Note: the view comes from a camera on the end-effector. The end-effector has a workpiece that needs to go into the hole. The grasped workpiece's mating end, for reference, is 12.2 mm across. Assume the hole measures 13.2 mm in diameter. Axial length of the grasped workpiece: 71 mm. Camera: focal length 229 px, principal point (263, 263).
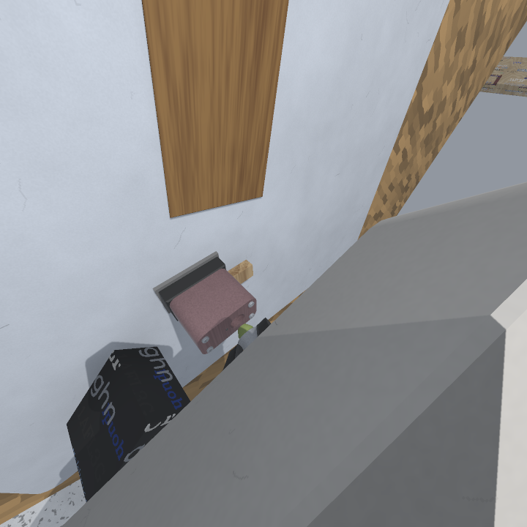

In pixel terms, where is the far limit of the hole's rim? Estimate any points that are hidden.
(239, 323)
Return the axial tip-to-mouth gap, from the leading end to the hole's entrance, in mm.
6.3
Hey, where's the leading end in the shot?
(241, 327)
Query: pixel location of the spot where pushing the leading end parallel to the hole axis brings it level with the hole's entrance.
(236, 320)
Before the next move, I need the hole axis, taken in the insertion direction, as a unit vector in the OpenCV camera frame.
[-0.68, -0.58, 0.46]
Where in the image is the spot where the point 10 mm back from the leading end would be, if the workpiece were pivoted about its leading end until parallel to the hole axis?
(251, 337)
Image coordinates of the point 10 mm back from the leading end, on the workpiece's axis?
(250, 338)
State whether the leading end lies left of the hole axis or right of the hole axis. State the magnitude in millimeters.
0.5 mm left
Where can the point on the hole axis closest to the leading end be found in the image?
(243, 327)
